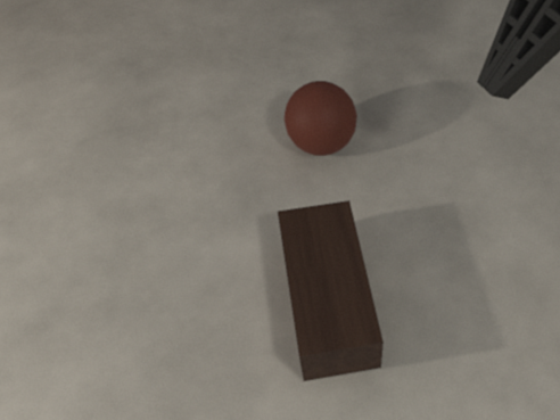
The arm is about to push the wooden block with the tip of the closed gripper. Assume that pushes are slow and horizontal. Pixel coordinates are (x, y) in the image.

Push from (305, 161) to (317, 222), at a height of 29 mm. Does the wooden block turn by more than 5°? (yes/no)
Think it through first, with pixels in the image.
In the image, it goes mostly down.
The center of mass is at (327, 287). Projected to the push's height, it's at (326, 278).
The push's line passes through the center of mass.
Pushing down, through the center of mass, slides it with almost no turn.
Answer: no
